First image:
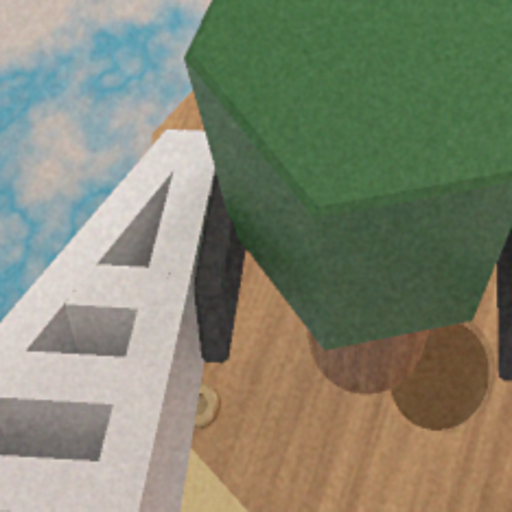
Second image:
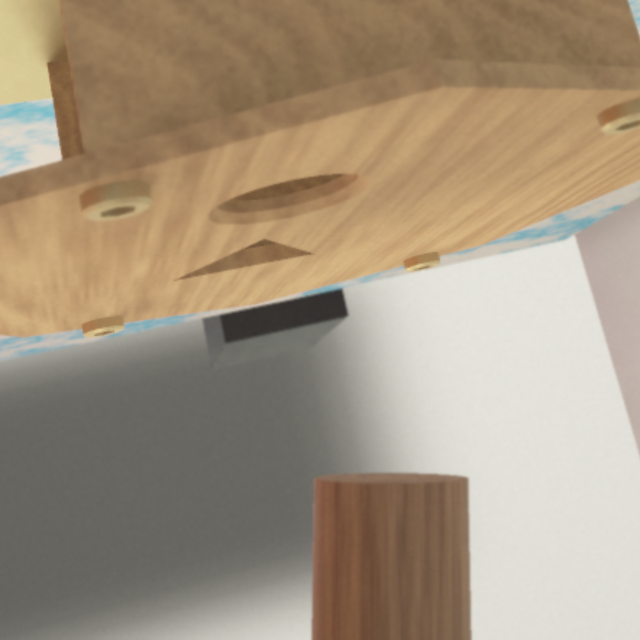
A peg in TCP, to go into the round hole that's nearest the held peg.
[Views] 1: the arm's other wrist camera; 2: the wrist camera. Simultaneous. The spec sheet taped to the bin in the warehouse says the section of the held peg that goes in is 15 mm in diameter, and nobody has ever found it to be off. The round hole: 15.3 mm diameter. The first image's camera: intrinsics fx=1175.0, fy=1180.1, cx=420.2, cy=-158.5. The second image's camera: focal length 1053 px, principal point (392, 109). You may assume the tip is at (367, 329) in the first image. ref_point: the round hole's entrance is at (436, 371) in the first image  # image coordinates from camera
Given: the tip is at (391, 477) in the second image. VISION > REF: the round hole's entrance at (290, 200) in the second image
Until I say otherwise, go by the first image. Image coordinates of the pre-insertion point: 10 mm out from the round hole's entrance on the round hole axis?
(424, 358)
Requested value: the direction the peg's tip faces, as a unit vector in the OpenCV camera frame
[-0.05, 0.55, 0.83]
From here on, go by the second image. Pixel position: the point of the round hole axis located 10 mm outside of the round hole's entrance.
(311, 293)
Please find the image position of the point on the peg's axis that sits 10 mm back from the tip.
(391, 589)
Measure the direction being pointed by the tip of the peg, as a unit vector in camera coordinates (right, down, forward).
[0.00, -0.96, 0.27]
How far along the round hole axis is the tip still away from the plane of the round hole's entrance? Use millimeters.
29.2 mm
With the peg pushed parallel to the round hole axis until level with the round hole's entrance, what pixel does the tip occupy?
(326, 192)
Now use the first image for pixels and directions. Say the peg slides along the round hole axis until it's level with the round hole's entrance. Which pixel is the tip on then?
(411, 370)
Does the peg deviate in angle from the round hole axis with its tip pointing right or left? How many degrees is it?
Left, 14 deg
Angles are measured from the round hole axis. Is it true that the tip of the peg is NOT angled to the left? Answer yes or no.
no
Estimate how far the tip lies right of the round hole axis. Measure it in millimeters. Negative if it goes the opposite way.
-3.8
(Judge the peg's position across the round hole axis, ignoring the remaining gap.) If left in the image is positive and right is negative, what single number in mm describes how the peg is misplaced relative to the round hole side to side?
+3.8 mm
